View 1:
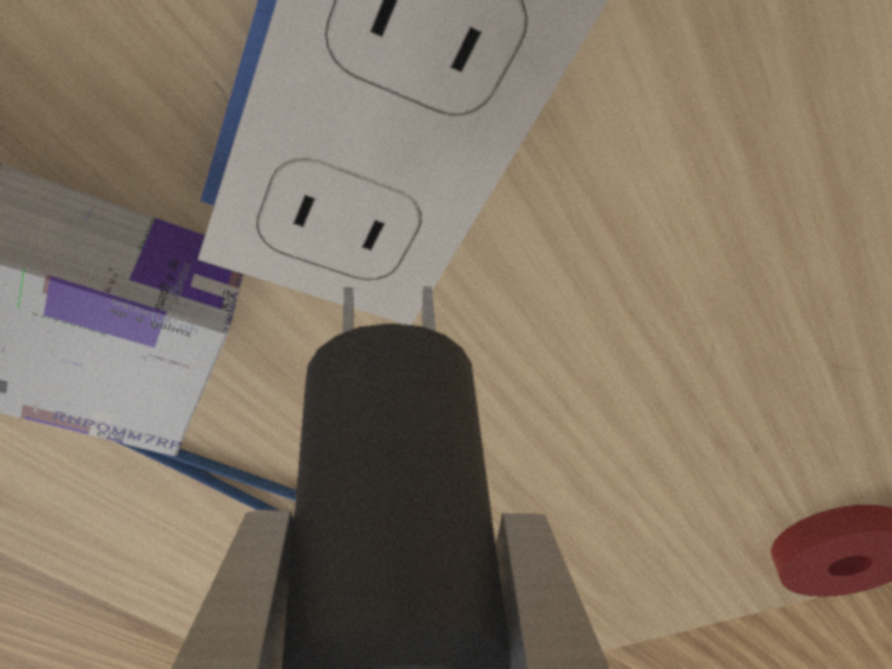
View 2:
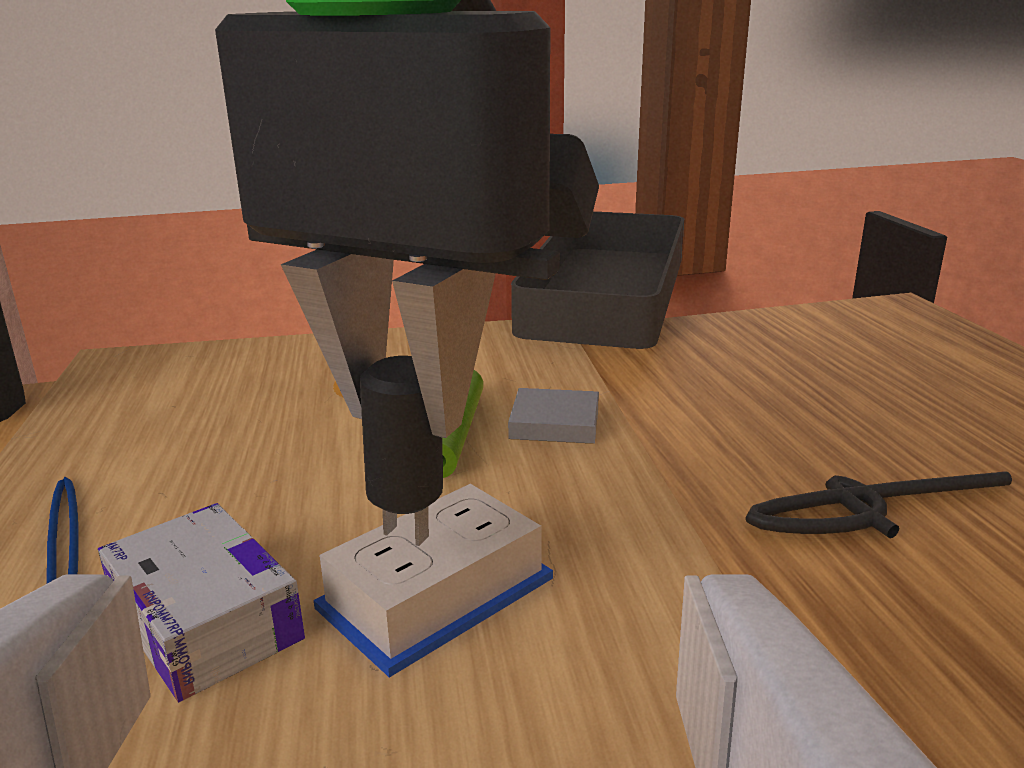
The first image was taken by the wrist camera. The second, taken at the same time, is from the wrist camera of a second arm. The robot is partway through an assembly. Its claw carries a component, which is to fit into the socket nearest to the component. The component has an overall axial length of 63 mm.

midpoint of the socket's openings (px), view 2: (393, 559)
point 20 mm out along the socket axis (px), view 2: (389, 511)
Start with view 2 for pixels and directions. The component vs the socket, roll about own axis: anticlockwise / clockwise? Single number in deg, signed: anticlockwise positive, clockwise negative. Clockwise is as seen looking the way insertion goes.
22
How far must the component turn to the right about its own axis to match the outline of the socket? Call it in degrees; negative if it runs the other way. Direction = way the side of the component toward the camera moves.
-22
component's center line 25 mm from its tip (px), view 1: (391, 418)
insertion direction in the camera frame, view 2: [0.01, 0.91, 0.42]
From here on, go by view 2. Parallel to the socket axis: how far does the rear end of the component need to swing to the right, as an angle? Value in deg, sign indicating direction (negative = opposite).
-2
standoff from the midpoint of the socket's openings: 15 mm
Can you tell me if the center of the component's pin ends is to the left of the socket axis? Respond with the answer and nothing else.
no
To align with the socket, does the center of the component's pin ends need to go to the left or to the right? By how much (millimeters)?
5 mm left
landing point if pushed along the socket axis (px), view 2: (409, 572)
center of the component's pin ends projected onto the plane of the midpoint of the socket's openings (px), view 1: (390, 243)
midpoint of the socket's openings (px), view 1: (339, 223)
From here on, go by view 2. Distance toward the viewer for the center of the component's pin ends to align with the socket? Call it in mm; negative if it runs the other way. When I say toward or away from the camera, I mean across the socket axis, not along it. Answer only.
-8
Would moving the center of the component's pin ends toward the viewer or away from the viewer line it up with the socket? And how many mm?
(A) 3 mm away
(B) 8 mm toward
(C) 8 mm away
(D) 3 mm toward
C
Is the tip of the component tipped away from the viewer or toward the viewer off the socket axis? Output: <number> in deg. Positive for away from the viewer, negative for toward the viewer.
1
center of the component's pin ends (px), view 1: (388, 299)
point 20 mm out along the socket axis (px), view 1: (329, 300)
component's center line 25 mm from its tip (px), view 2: (404, 473)
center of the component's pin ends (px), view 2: (406, 536)
